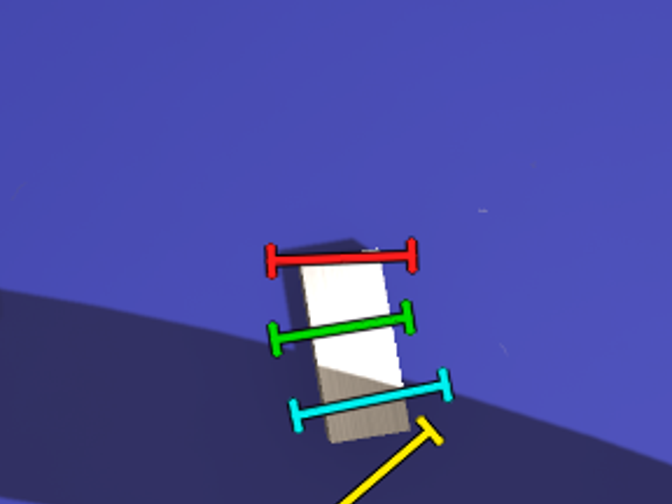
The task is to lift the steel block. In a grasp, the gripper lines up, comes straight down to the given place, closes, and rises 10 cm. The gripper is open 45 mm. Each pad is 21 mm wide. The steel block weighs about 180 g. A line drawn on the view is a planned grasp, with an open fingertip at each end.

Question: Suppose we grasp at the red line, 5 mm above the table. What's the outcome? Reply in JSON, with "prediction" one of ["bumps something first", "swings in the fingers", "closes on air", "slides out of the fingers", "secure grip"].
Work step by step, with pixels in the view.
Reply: Open fingertips: (271, 261) and (412, 255)
Way in: clear.
The fingers overlap it by 11 mm from their tips.
Width at the pads: 25 mm
Once gripped, the pads press on it head-on.
Weight: about 180 g
Center of mass: (352, 343), 24 mm horizontally from the middle of where it's gripped
The pads can hold that.
Answer: {"prediction": "secure grip"}
